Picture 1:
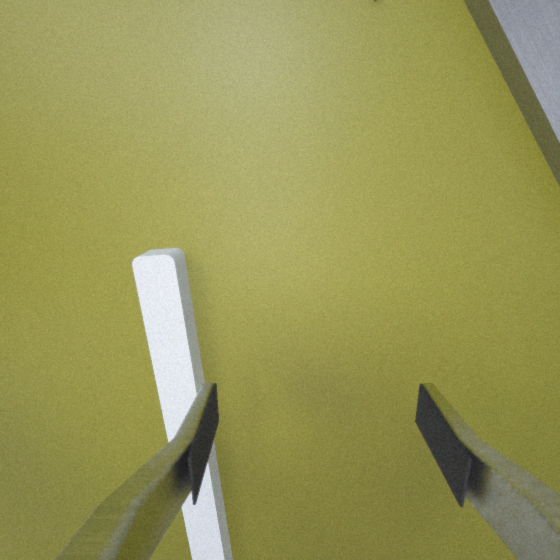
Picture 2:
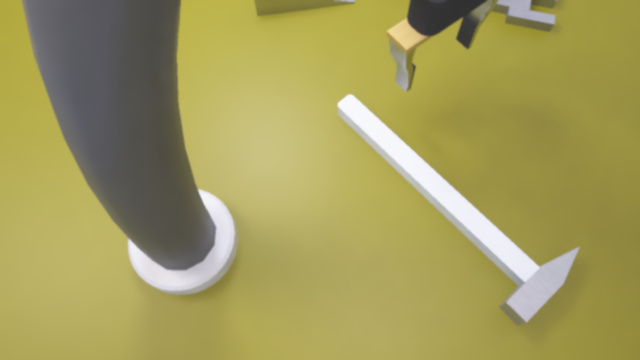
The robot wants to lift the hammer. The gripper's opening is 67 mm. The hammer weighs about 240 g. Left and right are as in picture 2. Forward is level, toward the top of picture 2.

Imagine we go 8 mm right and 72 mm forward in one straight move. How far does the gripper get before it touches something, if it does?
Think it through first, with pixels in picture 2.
Path of the gripper's tip: (433, 63) to (435, 0)
Height above the table: 57 mm to 57 mm
Nothing is in the way.
Answer: All the way
